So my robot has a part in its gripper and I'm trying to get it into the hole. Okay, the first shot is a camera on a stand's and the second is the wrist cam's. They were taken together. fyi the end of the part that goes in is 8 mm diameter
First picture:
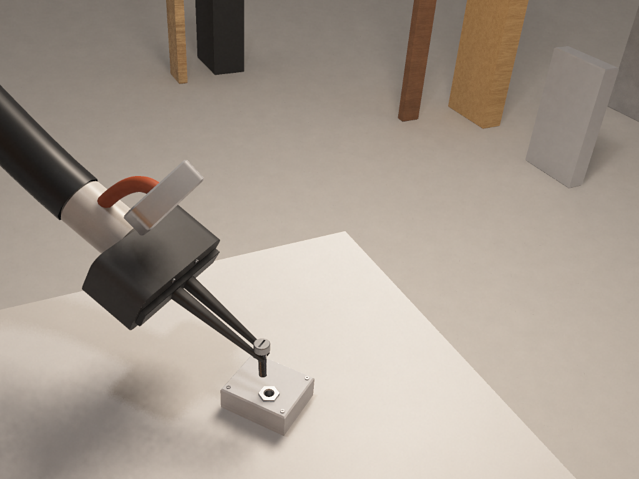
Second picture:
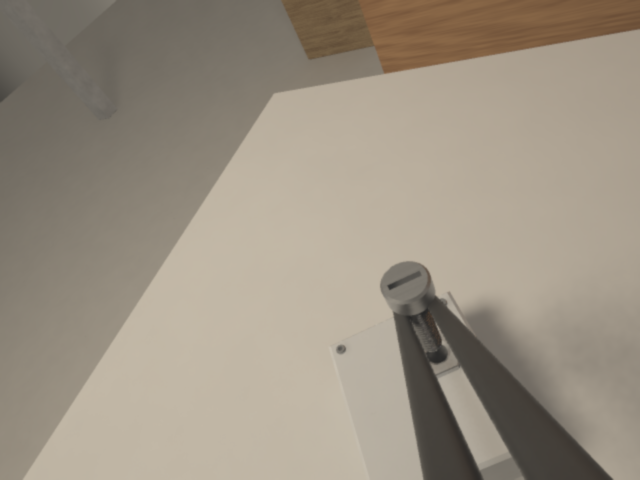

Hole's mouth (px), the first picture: (268, 392)
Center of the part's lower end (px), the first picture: (263, 374)
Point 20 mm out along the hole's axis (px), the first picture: (269, 377)
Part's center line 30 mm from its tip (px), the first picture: (262, 350)
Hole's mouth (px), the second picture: (436, 352)
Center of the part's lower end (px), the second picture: (431, 342)
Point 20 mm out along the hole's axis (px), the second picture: (423, 326)
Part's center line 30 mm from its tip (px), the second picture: (411, 296)
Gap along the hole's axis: 20 mm
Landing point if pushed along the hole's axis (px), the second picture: (443, 367)
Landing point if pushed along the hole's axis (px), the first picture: (262, 390)
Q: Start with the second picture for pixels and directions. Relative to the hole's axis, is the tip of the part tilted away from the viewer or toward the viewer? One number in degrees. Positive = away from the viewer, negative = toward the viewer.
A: 2
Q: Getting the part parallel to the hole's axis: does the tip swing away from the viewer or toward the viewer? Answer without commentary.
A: Toward
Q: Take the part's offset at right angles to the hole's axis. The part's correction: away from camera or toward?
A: Away from the camera.
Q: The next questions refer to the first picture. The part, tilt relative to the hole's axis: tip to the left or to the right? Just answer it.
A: Right
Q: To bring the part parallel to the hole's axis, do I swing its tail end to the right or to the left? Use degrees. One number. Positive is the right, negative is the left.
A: 2
